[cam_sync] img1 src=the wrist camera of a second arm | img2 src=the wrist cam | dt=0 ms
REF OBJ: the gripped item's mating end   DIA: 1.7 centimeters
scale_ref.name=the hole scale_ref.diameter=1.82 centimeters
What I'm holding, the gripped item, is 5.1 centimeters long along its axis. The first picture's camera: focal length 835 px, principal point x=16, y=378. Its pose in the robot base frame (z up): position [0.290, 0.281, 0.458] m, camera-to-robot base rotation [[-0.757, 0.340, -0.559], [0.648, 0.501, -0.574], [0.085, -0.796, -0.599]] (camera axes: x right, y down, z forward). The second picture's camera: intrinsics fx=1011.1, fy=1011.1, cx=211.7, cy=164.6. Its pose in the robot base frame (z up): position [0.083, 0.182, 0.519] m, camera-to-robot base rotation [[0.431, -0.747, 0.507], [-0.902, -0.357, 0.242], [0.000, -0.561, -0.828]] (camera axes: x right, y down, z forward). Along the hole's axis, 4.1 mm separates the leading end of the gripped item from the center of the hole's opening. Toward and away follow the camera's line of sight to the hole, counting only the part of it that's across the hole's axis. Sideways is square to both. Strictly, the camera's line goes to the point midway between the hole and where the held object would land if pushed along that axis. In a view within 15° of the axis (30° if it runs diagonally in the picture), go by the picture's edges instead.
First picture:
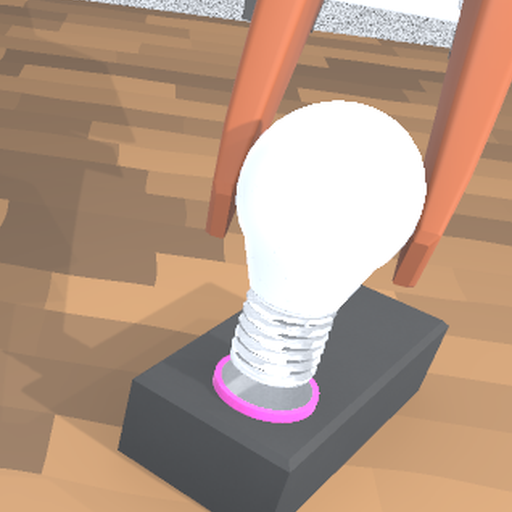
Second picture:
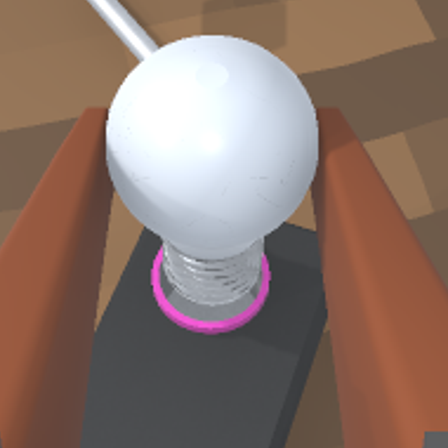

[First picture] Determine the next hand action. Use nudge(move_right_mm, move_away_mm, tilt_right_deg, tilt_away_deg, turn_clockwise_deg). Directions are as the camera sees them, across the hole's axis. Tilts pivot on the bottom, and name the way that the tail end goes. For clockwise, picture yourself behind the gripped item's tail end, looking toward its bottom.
nudge(0.3, -0.2, 0, 0, 0)
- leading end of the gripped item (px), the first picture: x=270, y=363
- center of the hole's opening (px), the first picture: x=266, y=381
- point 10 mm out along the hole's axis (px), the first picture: x=280, y=340
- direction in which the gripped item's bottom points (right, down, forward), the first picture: [-0.09, 0.80, 0.60]
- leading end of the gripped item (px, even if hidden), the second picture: x=212, y=264
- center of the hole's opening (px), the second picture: x=210, y=274
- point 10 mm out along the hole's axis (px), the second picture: x=210, y=246
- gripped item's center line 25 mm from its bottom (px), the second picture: x=212, y=184
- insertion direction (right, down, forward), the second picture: [0.00, 0.56, 0.83]
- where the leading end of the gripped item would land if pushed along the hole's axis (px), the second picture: x=212, y=275
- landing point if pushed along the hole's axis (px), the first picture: x=265, y=380
